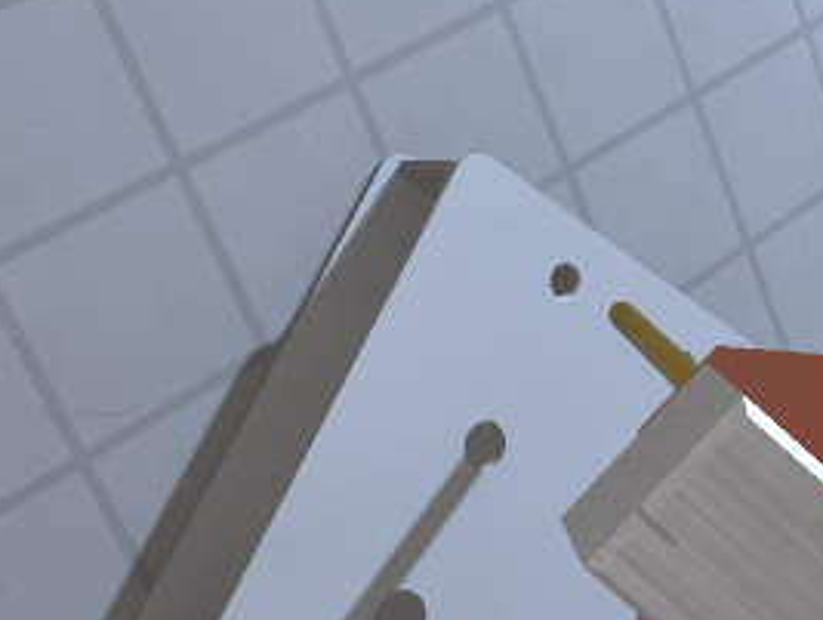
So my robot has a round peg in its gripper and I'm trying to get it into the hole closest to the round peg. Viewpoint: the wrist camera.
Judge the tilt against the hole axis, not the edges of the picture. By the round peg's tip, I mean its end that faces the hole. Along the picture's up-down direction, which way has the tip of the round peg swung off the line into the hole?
Upward
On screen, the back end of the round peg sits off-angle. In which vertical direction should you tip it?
Up
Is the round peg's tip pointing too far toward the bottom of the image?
No
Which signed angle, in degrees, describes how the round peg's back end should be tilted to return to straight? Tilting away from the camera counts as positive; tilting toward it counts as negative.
+23.3°
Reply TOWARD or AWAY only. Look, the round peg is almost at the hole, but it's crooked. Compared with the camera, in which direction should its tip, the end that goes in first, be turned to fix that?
TOWARD
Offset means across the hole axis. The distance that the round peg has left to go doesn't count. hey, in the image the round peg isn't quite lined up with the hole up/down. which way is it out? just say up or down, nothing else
down
